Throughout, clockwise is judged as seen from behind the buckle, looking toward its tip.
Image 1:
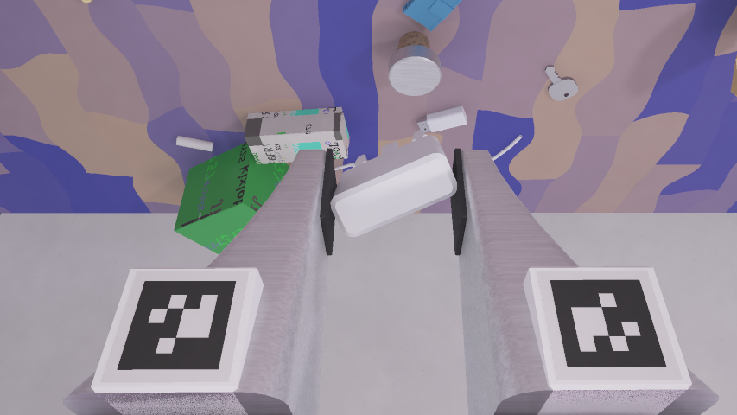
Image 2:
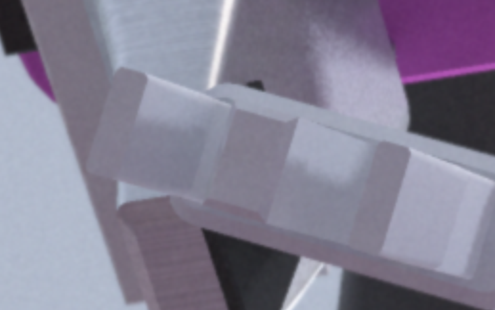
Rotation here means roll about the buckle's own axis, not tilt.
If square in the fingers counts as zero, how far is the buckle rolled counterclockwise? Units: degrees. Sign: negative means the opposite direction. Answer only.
24

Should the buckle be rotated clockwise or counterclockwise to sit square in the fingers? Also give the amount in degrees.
clockwise, 24 deg
